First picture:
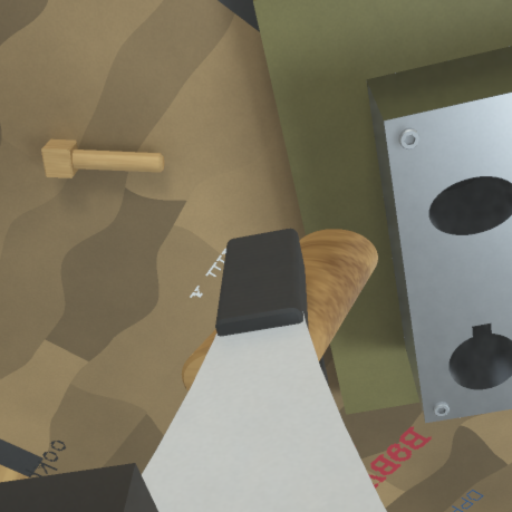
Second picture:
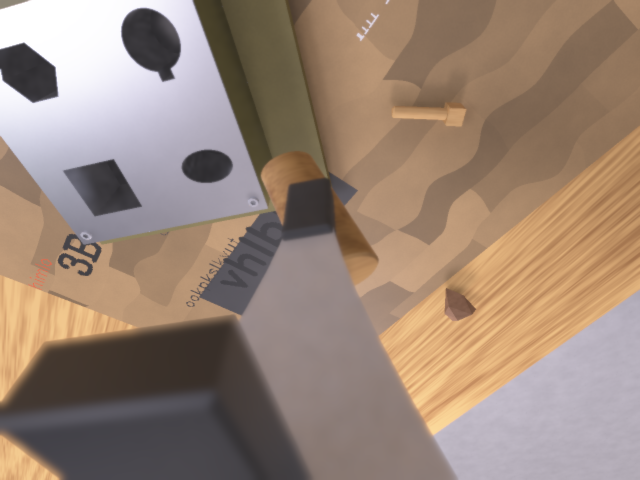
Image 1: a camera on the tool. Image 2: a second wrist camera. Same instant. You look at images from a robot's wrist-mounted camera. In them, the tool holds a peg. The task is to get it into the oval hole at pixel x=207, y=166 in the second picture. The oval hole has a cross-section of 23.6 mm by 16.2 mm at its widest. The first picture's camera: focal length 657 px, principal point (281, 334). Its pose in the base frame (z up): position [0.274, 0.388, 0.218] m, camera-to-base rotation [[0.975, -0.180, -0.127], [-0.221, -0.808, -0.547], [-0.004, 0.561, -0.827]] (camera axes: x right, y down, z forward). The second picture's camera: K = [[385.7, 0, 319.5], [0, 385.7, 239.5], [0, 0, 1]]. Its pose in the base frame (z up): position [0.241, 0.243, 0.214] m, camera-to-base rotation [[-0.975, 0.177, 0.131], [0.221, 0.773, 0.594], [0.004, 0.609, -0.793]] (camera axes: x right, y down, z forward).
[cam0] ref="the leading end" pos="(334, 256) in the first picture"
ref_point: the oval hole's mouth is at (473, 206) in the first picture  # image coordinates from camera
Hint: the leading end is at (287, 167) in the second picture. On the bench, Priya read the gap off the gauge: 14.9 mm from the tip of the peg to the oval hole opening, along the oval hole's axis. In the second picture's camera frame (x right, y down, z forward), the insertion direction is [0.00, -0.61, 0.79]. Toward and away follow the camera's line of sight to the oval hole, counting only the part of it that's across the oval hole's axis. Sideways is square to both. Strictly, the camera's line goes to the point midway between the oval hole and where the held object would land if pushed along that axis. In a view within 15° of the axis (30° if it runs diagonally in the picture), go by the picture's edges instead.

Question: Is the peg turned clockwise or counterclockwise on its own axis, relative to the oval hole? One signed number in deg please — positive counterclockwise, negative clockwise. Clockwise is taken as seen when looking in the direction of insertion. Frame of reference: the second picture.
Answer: -1

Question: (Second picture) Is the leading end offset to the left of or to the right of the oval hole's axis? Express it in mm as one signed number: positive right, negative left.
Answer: 32

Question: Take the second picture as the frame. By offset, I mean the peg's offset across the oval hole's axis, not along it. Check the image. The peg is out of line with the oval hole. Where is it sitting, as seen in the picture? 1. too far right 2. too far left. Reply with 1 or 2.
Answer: 1

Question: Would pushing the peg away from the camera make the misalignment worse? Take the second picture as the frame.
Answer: No
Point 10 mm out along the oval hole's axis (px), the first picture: (483, 222)
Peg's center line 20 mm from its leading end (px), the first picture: (310, 288)
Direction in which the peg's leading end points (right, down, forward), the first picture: [0.34, -0.45, 0.82]
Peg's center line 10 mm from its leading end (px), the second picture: (294, 181)
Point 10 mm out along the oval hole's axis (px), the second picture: (201, 177)
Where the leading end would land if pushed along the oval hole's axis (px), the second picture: (289, 152)
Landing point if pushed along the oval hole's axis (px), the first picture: (331, 230)
